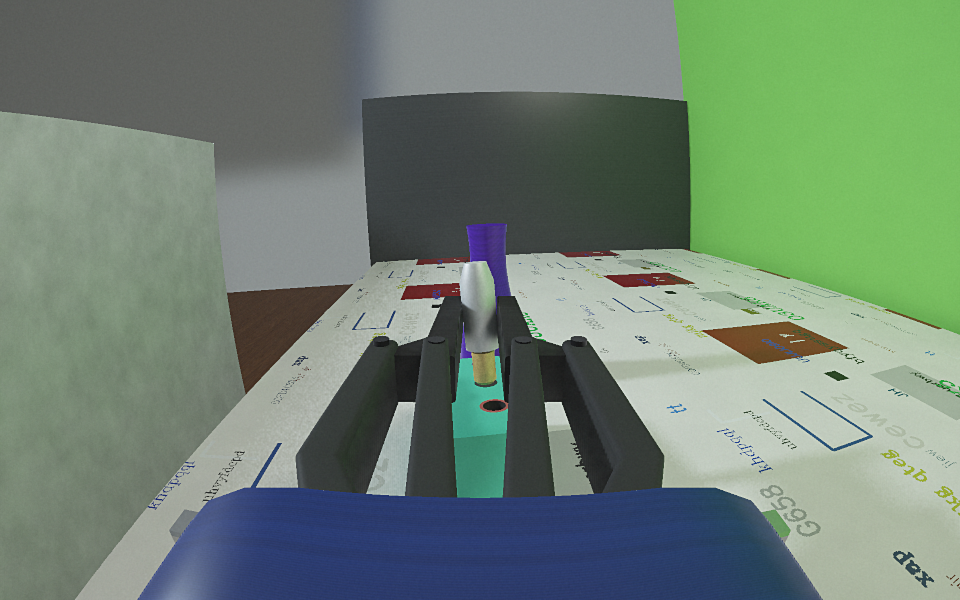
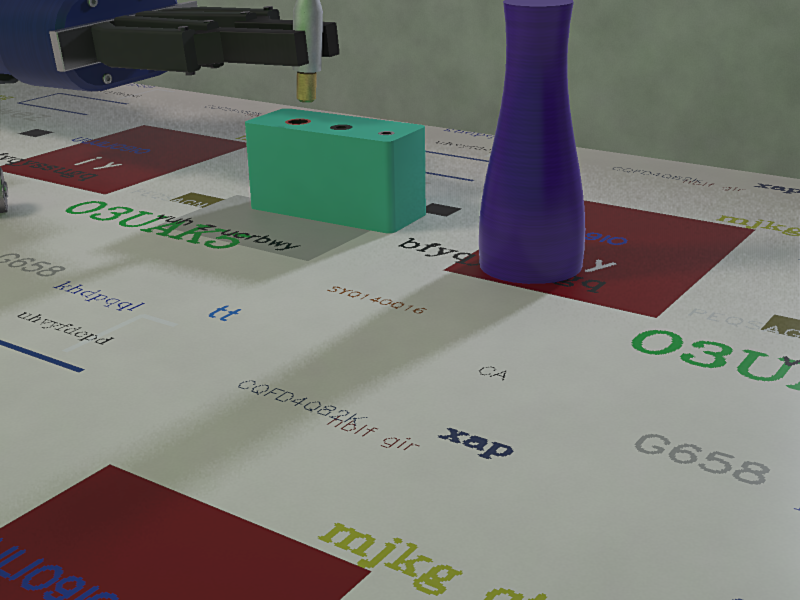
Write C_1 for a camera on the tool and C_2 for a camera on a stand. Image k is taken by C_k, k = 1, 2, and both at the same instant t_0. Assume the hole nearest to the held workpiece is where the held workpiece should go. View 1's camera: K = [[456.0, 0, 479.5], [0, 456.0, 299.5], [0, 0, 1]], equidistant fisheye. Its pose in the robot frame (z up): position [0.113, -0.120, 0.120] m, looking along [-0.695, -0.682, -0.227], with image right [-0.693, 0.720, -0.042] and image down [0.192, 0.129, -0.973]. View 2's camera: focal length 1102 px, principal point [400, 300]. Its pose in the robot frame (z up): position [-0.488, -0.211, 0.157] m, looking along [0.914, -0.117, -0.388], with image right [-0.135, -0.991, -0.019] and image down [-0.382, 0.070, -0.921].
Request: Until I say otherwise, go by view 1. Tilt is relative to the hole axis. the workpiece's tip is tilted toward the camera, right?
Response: yes
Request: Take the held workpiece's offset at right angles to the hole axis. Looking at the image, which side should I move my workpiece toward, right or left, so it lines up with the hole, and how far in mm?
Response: Right, 3.1 mm
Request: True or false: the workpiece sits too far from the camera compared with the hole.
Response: True
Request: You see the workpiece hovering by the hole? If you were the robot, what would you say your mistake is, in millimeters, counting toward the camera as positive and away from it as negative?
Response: -2.6 mm
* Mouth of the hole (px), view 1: [494, 405]
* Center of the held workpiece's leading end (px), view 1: [485, 382]
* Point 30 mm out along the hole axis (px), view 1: [491, 332]
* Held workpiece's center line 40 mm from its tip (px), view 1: [476, 279]
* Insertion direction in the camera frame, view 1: [0.04, 0.97, 0.23]
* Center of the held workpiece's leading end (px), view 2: [306, 101]
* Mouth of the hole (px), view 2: [298, 121]
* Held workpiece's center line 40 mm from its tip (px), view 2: [308, 8]
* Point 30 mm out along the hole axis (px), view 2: [294, 53]
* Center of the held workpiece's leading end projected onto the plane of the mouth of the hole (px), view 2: [307, 121]
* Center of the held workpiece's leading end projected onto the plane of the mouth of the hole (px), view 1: [486, 403]
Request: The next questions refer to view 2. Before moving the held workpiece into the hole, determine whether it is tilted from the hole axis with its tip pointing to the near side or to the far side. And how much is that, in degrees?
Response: Far side, 0.5 deg
